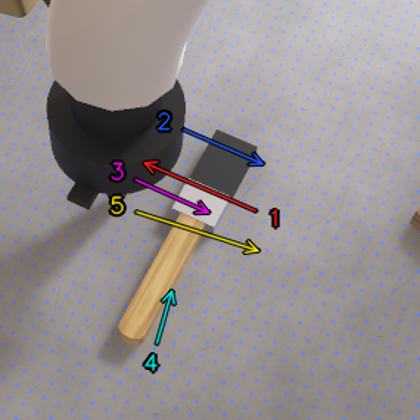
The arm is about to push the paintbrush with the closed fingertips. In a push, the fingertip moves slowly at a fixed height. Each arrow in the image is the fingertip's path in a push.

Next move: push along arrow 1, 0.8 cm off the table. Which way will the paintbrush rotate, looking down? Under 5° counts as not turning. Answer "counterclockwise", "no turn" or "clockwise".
counterclockwise

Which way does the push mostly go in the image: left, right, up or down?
left

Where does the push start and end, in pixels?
From [255, 210] to [144, 162]
